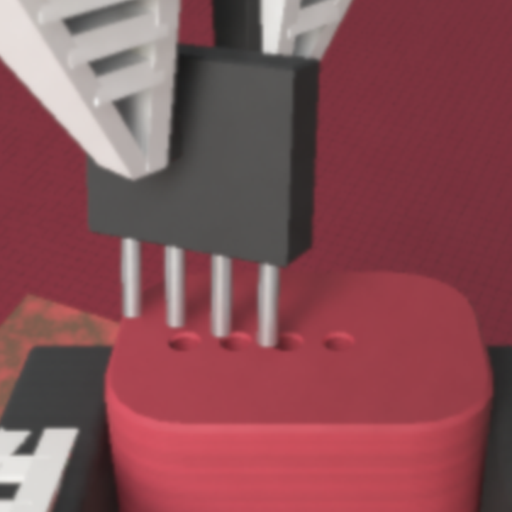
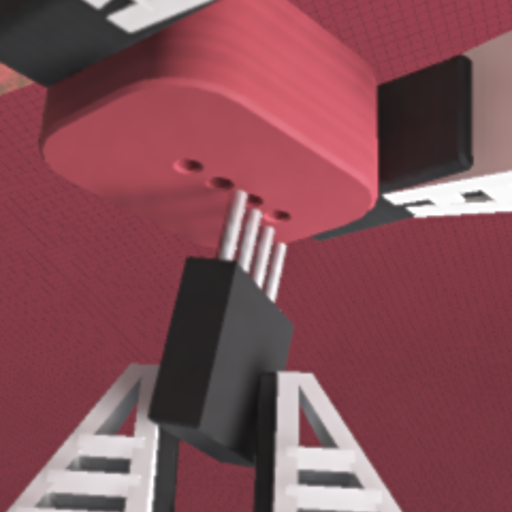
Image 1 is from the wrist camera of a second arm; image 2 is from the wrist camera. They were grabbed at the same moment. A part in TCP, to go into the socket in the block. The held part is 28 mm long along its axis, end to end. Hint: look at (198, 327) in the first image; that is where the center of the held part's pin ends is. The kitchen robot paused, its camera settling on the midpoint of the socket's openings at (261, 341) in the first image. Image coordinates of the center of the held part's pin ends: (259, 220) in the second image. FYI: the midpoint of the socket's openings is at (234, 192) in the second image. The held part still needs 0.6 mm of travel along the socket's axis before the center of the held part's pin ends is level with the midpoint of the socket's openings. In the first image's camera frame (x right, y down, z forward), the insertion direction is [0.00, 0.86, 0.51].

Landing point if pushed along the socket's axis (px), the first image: (199, 332)
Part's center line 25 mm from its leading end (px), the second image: (214, 424)
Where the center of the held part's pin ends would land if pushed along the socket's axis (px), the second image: (260, 216)

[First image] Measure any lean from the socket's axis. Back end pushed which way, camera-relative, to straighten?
Toward the camera.

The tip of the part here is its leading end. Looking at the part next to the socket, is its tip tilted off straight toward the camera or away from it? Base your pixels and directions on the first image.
Its tip is tilted off toward the camera.
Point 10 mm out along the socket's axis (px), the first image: (258, 253)
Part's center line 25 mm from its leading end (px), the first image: (200, 78)

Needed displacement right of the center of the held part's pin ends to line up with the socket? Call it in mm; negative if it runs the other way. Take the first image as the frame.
6.1

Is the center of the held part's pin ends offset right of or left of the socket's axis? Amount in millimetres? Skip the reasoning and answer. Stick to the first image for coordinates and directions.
Left, 6.1 mm

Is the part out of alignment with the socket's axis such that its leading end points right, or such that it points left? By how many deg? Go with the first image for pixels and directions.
Left, 3.3°

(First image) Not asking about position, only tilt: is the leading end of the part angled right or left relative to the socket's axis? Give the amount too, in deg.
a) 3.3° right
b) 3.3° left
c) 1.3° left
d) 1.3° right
b

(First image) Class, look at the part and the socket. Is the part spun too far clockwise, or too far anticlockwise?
clockwise

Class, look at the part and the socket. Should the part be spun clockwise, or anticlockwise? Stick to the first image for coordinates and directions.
anticlockwise

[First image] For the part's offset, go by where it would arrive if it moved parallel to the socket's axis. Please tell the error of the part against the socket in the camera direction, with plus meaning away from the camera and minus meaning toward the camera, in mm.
+2.2 mm

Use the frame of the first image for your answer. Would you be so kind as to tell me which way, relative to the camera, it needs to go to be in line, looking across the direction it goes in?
Toward the camera
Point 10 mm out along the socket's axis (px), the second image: (230, 272)

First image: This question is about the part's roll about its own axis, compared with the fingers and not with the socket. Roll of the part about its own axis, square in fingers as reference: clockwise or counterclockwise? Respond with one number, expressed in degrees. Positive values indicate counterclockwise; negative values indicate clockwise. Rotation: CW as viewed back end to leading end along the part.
19.3

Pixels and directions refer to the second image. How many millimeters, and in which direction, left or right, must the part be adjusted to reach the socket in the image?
3.1 mm, left
